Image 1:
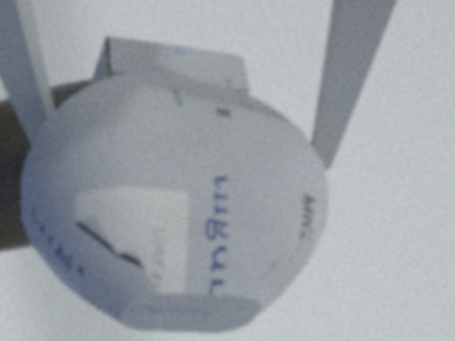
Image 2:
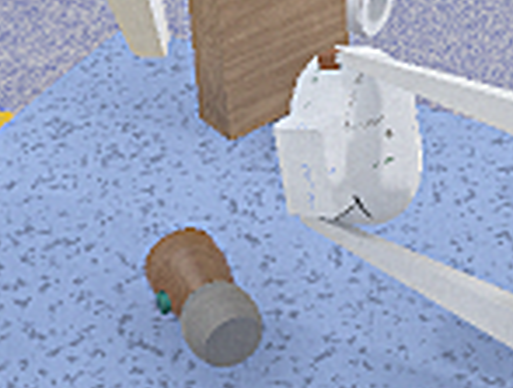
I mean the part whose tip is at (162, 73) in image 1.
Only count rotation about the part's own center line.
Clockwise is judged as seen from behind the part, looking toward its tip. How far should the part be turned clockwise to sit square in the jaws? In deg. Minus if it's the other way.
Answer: -19

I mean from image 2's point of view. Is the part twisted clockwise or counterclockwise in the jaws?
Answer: Counterclockwise

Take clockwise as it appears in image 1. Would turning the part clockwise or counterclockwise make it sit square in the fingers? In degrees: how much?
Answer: Counterclockwise, 19°

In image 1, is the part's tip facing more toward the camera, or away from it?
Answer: Away

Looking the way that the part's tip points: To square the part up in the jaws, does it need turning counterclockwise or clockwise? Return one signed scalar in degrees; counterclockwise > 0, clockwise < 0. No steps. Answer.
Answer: +19
